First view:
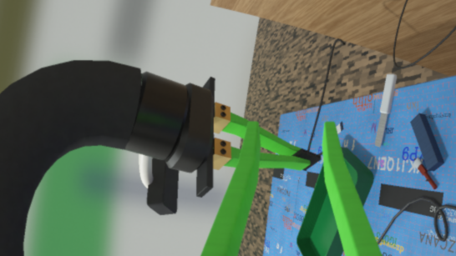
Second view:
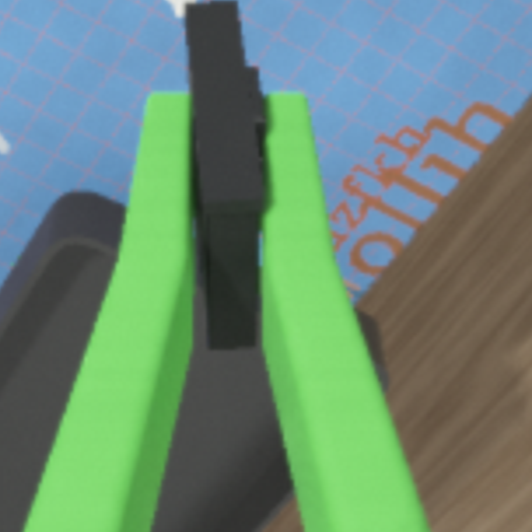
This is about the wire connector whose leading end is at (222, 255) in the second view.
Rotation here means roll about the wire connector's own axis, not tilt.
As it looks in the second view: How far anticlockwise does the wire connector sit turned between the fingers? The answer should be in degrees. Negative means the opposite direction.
5
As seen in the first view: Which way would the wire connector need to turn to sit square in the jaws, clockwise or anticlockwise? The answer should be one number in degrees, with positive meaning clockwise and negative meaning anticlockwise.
-5
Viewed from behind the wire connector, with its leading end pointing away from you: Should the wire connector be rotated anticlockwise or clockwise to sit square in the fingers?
Clockwise
